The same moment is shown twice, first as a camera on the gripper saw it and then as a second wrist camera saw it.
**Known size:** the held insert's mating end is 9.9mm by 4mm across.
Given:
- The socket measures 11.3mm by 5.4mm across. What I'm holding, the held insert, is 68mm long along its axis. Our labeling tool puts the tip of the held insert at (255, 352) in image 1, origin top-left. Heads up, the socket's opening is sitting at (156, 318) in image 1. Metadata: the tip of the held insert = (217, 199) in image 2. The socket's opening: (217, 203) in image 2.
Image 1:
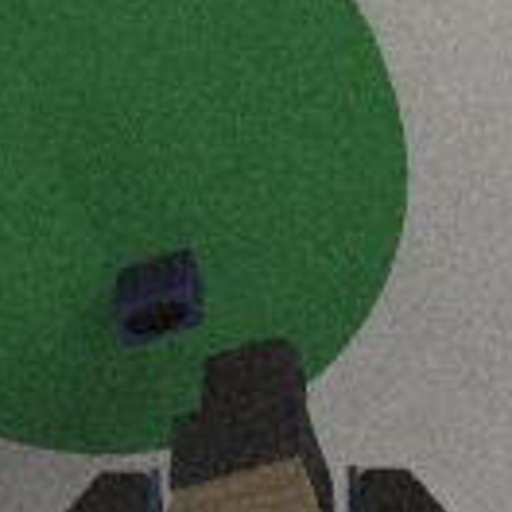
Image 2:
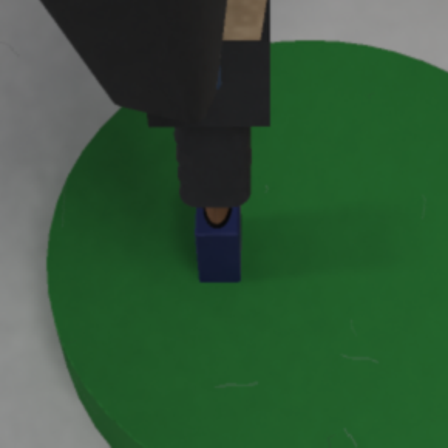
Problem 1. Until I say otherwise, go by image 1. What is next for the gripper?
Move the held insert 16 mm to the left and 8 mm away from the viewer. Then slide it straight in.

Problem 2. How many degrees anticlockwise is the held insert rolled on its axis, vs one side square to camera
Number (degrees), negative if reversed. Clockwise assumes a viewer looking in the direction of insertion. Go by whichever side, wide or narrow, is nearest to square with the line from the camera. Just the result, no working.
19
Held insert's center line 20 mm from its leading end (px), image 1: (255, 419)
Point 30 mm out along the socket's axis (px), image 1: (144, 406)
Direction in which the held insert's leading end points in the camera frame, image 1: [-0.01, -0.60, 0.80]
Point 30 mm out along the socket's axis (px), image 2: (211, 98)
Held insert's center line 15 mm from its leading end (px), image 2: (214, 139)
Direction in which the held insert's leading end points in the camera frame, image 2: [-0.01, 0.73, 0.69]
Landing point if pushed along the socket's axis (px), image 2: (222, 287)
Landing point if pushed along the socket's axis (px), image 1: (254, 280)
